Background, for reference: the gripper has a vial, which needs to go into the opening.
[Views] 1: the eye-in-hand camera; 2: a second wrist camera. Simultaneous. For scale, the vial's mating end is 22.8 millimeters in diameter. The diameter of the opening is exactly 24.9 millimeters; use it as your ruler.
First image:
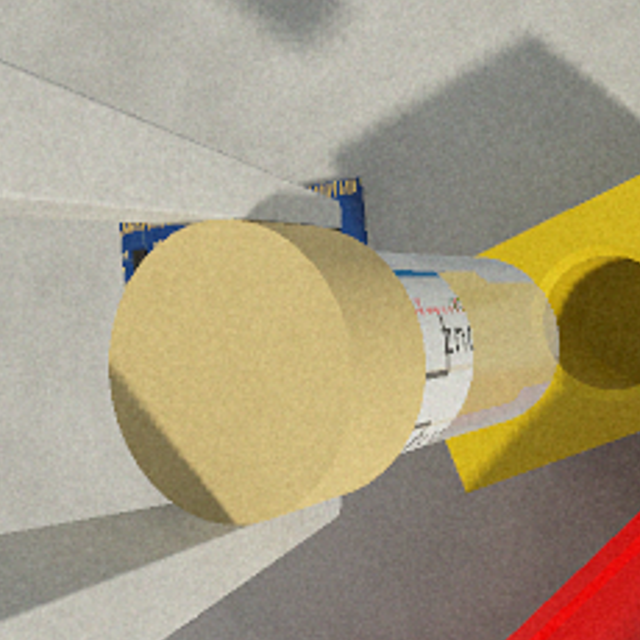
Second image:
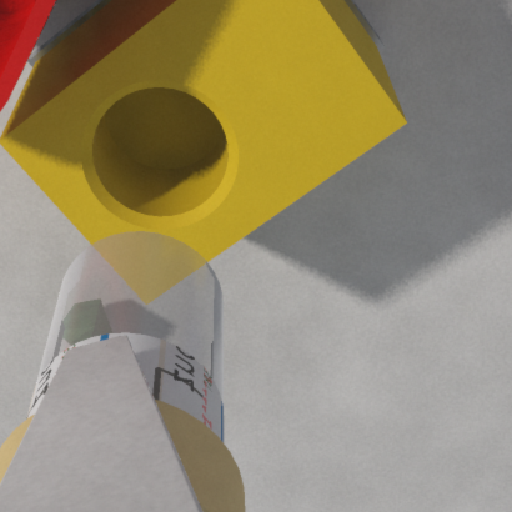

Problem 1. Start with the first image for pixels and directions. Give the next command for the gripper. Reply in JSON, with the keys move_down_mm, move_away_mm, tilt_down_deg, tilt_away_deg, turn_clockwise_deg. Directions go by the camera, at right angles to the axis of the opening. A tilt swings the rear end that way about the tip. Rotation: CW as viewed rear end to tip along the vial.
{"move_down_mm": -0.3, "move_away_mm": -0.3, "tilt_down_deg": 0, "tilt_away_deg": 0, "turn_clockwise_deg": 0}
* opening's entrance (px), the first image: (605, 323)
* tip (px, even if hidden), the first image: (480, 340)
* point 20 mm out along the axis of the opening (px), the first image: (570, 327)
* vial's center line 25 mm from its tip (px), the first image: (395, 350)
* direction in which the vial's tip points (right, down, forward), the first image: [0.56, 0.00, 0.83]
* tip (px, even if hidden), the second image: (141, 302)
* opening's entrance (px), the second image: (159, 157)
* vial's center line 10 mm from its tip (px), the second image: (137, 338)
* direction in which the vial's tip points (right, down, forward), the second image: [0.01, -0.50, 0.86]
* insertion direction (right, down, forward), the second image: [0.01, -0.50, 0.87]
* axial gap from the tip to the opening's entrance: 0.0571 m
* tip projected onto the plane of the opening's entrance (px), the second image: (160, 155)
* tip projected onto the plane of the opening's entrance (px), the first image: (604, 325)
